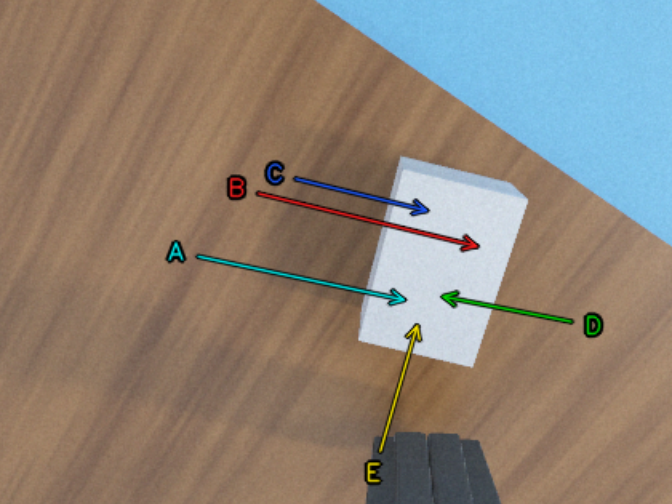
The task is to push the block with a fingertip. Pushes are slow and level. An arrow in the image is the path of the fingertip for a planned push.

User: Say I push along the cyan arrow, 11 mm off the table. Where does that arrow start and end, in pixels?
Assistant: From [198, 256] to [403, 299]

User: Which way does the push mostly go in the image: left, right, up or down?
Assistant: right

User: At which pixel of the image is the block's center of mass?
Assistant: [436, 259]

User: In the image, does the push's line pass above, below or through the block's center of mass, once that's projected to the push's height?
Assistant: Below it

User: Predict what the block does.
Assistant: It slides, and turns counterclockwise by about 30° (seen from above).
